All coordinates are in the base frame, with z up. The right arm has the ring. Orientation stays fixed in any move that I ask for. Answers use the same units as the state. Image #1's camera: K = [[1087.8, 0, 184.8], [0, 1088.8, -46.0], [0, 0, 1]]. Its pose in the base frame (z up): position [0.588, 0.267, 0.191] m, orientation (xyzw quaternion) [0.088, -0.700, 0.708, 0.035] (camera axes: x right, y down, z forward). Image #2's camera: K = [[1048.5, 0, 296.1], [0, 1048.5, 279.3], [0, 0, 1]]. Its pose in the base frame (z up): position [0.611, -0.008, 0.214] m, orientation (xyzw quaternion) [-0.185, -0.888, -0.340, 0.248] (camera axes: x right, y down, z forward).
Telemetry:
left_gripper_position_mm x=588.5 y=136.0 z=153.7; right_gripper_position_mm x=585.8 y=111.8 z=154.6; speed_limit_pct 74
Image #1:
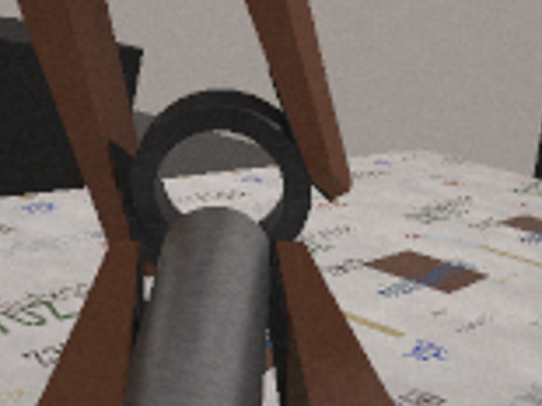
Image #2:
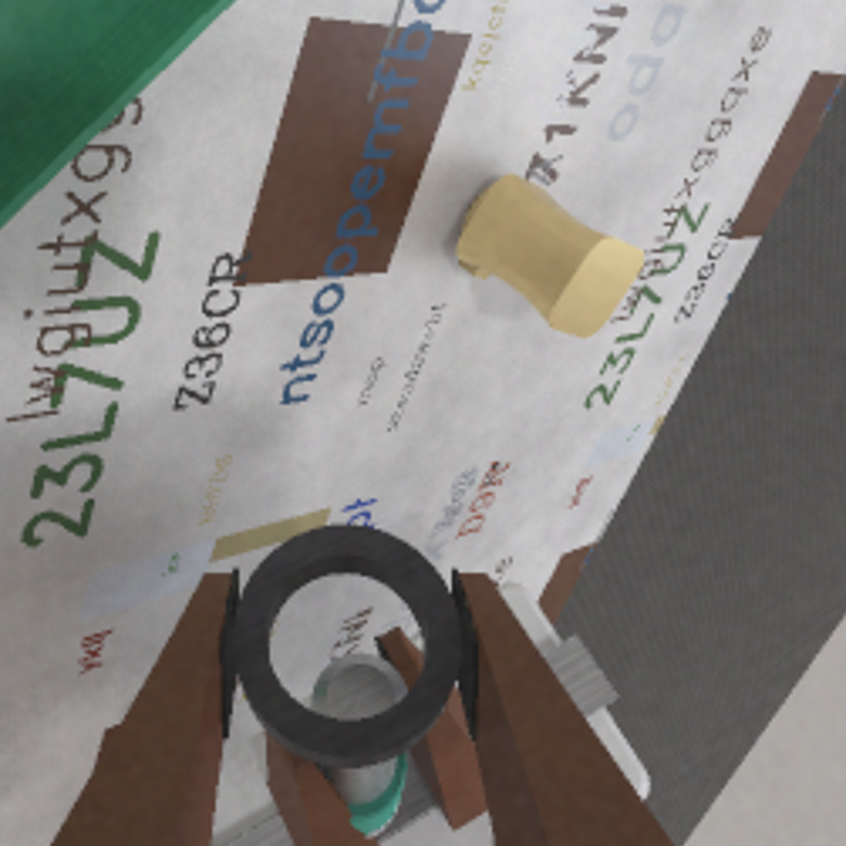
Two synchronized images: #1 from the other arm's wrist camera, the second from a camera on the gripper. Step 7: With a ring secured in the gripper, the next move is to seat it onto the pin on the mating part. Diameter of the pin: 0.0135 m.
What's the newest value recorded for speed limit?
74%
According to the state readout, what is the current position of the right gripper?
x=585.8 y=111.8 z=154.6
